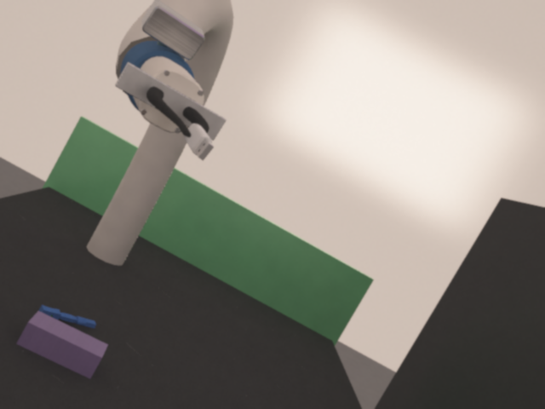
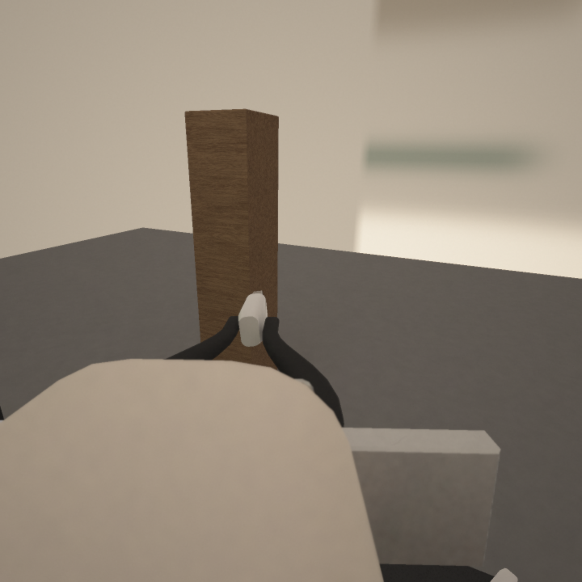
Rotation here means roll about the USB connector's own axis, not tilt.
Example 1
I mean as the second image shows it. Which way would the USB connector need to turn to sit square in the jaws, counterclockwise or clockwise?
Clockwise
